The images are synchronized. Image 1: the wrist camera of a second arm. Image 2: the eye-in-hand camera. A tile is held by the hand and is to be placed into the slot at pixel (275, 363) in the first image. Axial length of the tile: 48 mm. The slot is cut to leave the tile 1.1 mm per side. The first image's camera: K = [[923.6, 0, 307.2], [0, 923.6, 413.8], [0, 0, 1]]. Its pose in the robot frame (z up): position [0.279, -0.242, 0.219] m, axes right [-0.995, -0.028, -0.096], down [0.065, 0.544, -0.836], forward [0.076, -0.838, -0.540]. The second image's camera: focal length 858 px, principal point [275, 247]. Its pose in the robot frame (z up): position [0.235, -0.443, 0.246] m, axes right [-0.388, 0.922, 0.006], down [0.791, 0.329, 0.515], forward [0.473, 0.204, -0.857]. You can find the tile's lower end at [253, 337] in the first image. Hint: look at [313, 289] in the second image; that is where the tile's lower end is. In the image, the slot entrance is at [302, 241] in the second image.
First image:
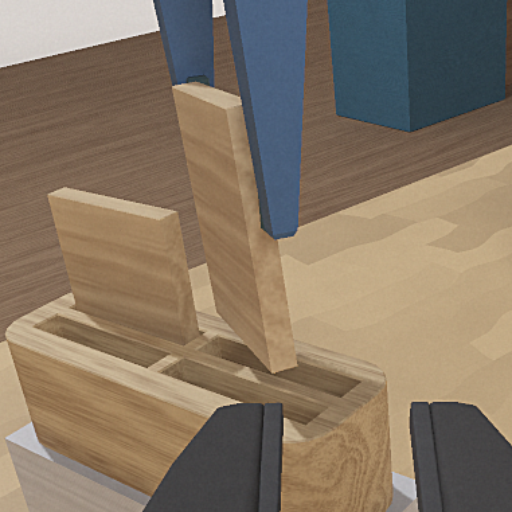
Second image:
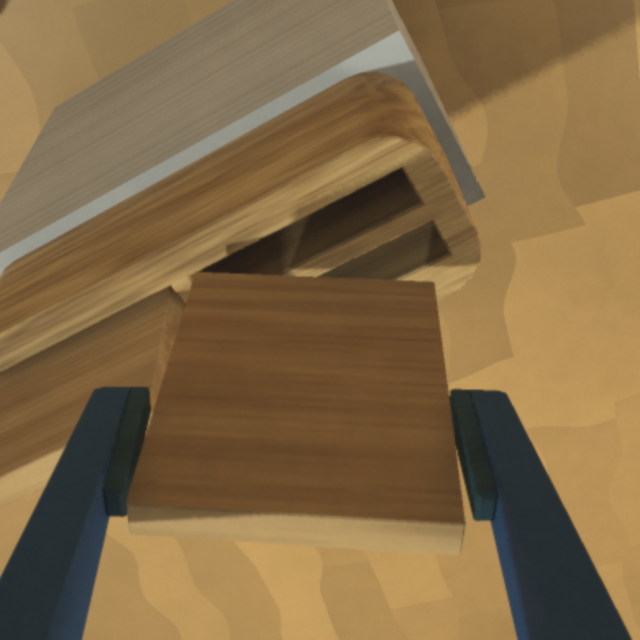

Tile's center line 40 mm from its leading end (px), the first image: [217, 138]
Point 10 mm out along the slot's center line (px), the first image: [269, 321]
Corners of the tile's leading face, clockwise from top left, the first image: [216, 312], [238, 306], [297, 366], [272, 374]
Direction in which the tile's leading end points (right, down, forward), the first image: [0.14, 0.87, 0.47]
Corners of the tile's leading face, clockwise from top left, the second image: [195, 271], [434, 280], [431, 307], [197, 297]
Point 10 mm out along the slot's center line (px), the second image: [304, 273]
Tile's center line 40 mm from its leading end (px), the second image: [297, 477]
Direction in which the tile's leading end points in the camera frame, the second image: [0.09, -0.52, 0.85]
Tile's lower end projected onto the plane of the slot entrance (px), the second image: [311, 262]
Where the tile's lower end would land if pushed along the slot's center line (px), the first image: [258, 371]
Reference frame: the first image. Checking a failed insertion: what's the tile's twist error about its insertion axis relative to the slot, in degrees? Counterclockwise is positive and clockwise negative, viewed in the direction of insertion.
-30°
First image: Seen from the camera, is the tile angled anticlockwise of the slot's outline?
No
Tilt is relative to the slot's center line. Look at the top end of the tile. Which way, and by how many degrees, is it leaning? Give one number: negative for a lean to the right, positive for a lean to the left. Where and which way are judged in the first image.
+2°
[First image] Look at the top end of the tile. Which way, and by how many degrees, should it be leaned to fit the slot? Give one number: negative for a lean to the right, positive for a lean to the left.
-2°
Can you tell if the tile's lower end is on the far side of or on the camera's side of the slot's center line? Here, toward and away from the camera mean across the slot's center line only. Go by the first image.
Camera's side
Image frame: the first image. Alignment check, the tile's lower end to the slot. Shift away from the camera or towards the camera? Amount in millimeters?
Away, 2.5 mm
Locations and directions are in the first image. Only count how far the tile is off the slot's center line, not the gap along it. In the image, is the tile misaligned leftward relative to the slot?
Yes
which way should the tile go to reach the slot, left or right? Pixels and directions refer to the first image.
right
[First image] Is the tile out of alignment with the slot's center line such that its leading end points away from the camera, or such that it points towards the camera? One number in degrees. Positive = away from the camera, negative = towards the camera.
-5
